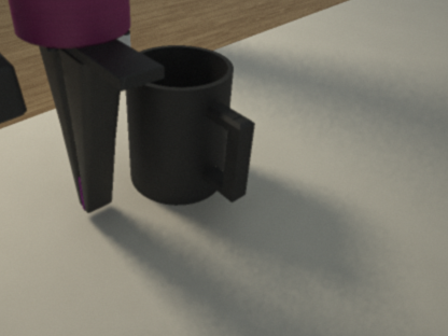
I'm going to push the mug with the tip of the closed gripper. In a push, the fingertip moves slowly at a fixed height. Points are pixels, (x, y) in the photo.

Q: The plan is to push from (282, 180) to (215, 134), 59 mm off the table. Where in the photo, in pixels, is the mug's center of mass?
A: (183, 133)

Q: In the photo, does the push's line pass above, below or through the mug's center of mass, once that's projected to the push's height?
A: Through it

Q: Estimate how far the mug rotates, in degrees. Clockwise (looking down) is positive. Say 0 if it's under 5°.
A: 0
